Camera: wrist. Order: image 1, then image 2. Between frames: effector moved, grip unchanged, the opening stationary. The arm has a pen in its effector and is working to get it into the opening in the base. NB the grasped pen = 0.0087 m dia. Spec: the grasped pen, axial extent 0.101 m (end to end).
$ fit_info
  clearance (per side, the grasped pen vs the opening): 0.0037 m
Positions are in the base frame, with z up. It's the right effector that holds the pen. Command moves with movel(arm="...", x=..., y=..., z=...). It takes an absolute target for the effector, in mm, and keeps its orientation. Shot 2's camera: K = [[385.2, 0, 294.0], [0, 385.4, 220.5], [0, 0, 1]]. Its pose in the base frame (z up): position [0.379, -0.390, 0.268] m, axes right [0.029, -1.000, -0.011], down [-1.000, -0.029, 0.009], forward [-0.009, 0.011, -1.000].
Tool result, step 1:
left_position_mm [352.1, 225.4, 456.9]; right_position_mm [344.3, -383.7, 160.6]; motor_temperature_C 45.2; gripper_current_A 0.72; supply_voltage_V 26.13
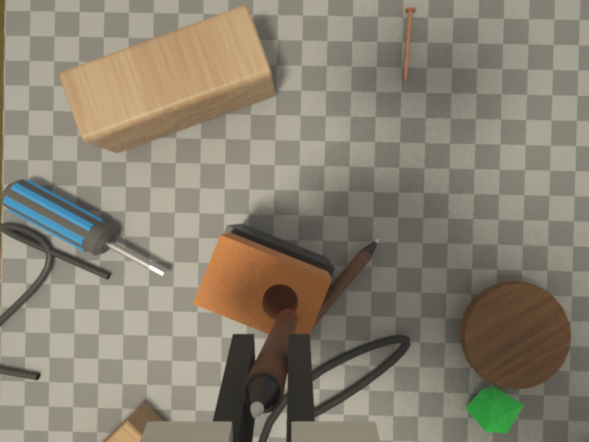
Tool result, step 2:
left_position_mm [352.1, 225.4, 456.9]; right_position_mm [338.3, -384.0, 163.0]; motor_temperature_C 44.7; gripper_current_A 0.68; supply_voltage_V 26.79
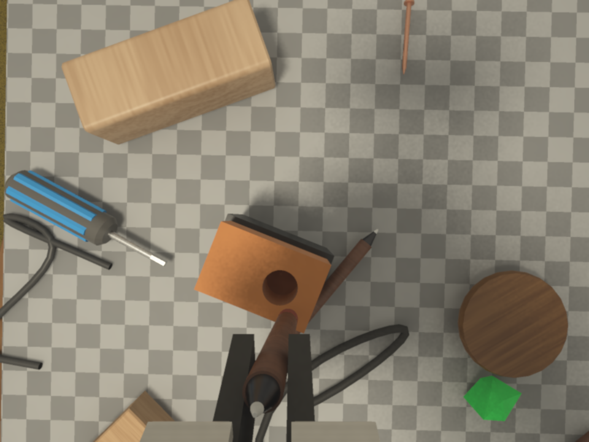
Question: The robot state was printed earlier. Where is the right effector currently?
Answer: [338.3, -384.0, 163.0]
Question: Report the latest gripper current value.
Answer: 0.68 A
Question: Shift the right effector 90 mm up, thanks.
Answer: movel(arm="right", x=338.3, y=-384.0, z=253.0)
